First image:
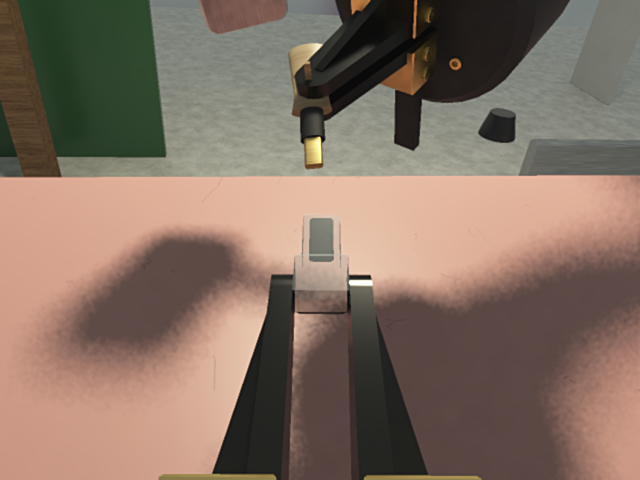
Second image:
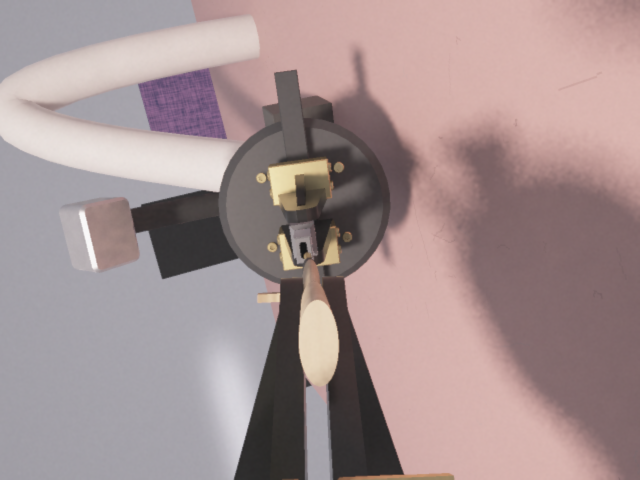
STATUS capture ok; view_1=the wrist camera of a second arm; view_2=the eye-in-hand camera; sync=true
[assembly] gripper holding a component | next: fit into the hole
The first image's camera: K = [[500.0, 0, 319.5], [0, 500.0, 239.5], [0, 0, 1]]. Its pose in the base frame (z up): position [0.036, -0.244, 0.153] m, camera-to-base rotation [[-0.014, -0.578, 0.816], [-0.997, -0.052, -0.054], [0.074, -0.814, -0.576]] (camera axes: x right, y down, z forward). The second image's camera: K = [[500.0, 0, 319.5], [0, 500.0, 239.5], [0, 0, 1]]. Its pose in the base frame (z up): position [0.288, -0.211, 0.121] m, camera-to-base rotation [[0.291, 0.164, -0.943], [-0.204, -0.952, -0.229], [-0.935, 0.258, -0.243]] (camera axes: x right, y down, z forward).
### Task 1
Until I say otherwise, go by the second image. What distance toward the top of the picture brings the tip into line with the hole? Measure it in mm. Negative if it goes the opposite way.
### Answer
-2
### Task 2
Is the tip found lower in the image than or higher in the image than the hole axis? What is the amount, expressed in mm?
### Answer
2 mm higher
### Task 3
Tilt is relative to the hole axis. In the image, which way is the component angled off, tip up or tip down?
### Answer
Tip down
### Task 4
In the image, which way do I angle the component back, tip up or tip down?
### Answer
Tip up
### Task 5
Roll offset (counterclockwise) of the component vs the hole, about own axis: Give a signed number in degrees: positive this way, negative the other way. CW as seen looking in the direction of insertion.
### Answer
-5
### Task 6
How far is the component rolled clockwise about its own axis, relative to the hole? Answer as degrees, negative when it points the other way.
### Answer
5
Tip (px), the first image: [314, 166]
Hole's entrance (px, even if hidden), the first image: [321, 221]
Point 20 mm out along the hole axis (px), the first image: [321, 164]
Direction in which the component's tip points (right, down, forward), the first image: [0.04, 0.76, -0.65]
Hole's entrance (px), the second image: [303, 250]
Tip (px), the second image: [308, 261]
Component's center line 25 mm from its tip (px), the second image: [311, 285]
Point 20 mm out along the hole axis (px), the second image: [303, 267]
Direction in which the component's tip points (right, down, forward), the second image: [-0.05, -0.18, 0.98]
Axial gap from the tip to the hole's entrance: 21 mm
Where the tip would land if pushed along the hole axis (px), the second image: [307, 243]
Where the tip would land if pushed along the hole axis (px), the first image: [312, 225]
